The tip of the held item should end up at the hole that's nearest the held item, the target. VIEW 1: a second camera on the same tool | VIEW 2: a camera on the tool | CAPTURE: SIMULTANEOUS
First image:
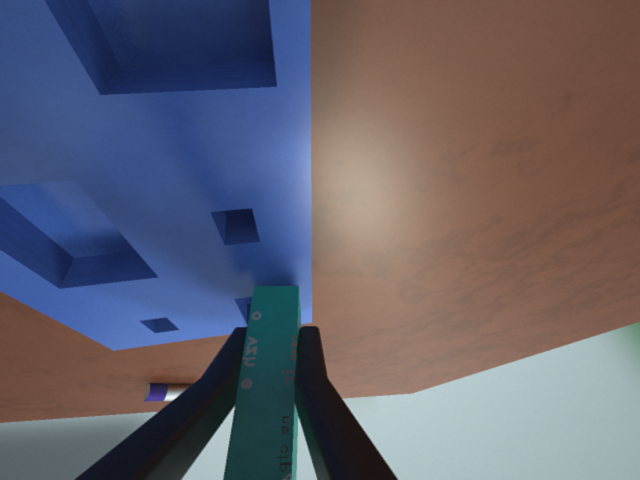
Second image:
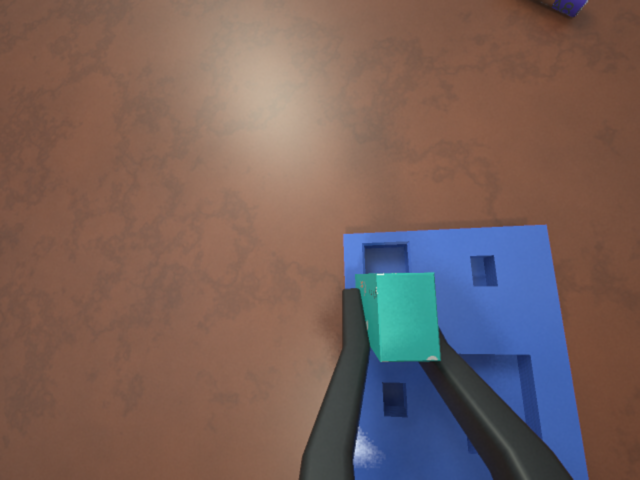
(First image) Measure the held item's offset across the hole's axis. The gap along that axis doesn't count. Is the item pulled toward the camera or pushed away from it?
pulled
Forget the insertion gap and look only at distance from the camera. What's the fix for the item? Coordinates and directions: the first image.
Move it away from the camera.
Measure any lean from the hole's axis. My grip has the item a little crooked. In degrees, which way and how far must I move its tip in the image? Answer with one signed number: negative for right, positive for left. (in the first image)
8°
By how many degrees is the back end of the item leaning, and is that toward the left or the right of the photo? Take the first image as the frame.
8°, toward the left.
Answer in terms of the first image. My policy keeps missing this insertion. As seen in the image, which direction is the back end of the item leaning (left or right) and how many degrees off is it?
Left, 8 degrees
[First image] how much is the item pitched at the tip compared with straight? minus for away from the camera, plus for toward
-2°
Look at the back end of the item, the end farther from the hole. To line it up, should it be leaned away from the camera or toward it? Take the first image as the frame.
Away
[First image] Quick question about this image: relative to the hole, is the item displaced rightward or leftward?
It's displaced rightward.
